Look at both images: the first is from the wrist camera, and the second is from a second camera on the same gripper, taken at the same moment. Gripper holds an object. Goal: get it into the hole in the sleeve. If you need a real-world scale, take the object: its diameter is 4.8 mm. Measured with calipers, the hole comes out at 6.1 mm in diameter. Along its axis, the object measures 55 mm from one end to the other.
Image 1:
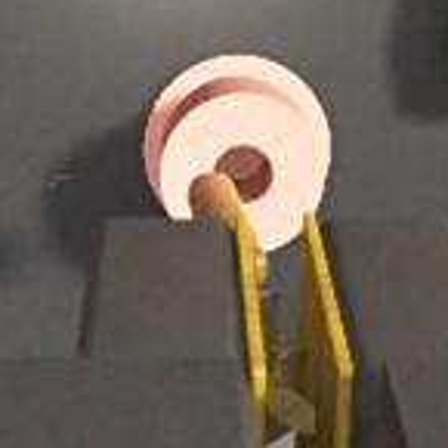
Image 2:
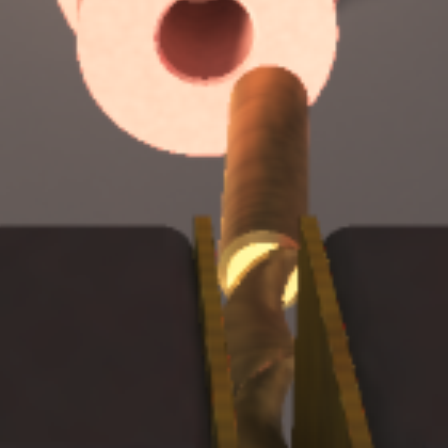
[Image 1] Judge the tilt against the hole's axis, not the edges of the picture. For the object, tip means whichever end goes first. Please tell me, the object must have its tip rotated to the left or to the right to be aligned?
To the right.

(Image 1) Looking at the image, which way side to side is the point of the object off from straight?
Left

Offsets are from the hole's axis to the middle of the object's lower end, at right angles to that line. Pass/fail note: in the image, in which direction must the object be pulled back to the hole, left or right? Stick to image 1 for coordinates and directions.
Right

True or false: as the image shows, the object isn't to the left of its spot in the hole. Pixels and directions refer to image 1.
False

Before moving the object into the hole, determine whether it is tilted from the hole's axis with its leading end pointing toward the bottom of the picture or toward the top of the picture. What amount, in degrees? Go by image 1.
up, 2°

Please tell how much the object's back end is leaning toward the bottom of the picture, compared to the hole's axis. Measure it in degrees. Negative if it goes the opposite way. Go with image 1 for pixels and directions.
2

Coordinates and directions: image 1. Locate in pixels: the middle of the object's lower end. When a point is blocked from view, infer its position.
(210, 193)

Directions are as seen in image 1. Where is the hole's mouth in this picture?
(242, 175)

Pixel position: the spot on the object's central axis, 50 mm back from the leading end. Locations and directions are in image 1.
(282, 381)

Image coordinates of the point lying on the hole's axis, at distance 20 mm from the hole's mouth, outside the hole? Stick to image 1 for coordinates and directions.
(251, 218)

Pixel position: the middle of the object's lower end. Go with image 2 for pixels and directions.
(269, 99)

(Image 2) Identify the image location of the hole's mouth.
(206, 37)

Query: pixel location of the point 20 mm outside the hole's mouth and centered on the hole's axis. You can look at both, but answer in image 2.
(219, 173)

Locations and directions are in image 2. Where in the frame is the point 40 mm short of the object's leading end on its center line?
(259, 420)

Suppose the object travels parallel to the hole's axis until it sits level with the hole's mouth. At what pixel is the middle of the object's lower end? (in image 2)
(260, 38)

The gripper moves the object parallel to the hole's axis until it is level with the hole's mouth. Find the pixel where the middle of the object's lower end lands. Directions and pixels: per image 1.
(208, 174)

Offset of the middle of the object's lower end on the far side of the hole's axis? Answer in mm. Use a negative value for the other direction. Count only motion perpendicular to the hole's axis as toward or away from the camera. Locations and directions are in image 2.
0.6
